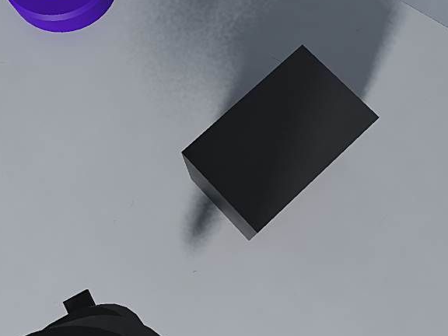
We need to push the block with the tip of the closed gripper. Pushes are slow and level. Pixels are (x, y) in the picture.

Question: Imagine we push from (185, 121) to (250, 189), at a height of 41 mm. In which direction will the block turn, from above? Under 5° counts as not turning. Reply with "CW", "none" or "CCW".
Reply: CCW
